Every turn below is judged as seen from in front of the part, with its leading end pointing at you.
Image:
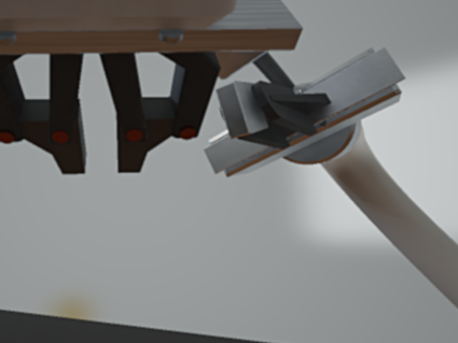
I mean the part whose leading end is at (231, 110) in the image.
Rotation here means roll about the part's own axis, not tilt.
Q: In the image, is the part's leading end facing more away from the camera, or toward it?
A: toward

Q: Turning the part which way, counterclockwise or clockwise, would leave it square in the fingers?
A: counterclockwise
